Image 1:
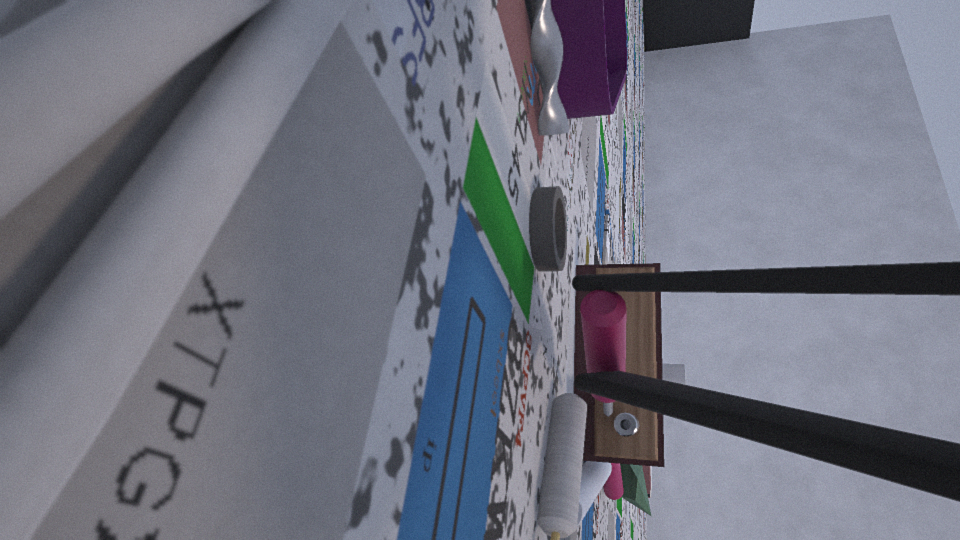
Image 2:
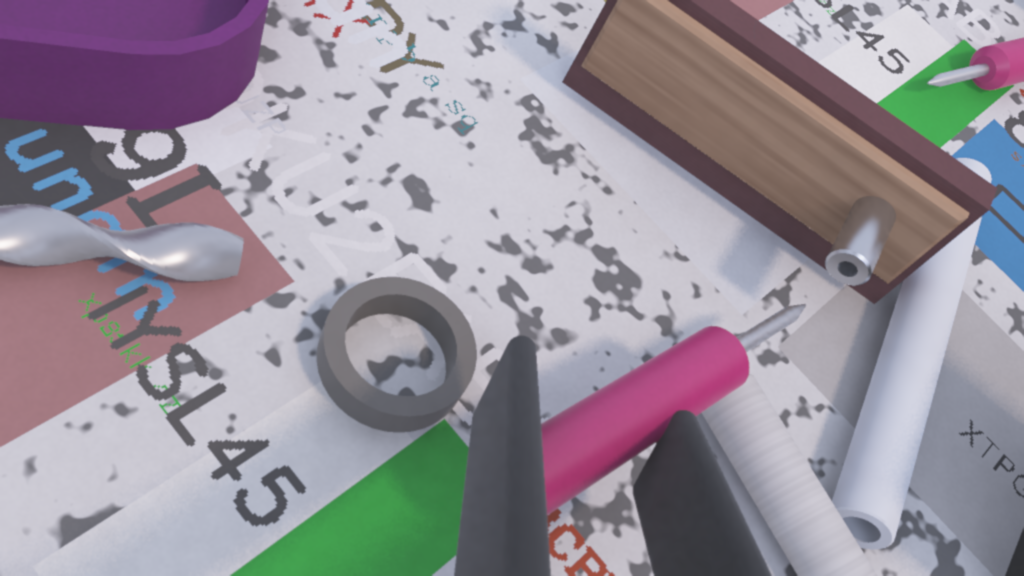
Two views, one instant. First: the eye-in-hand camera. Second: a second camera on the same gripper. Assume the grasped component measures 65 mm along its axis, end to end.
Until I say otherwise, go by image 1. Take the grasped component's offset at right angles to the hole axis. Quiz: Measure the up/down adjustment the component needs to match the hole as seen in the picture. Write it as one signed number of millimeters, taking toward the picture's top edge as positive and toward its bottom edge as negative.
-2.5 mm

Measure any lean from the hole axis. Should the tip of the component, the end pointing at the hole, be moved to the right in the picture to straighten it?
Yes

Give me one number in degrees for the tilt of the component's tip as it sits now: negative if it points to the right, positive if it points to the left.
+4.9°

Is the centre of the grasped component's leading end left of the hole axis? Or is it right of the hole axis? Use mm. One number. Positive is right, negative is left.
-4.6

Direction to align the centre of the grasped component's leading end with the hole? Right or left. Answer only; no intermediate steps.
right

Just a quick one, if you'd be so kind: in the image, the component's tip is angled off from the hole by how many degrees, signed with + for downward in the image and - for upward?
+21.2°

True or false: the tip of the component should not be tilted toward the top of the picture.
False
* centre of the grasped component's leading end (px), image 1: x=608, y=416
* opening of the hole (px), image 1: x=625, y=424
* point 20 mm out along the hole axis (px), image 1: x=621, y=424
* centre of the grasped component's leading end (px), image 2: x=805, y=304
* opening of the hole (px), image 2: x=847, y=269
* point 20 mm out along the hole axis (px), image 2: x=807, y=353
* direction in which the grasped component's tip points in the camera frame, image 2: [0.73, -0.34, 0.60]
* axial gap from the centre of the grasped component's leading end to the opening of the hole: 7.3 mm
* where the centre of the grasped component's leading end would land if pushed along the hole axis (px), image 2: x=819, y=276
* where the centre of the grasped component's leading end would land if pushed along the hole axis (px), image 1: x=610, y=416
